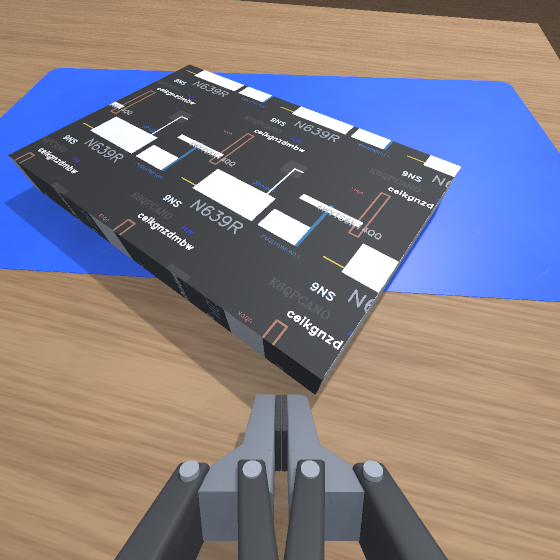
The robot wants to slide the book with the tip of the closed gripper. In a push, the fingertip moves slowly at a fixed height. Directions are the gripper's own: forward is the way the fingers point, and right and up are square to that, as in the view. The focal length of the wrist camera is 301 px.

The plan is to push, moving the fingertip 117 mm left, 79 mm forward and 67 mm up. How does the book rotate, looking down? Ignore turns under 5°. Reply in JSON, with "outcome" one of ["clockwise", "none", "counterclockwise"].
{"outcome": "none"}
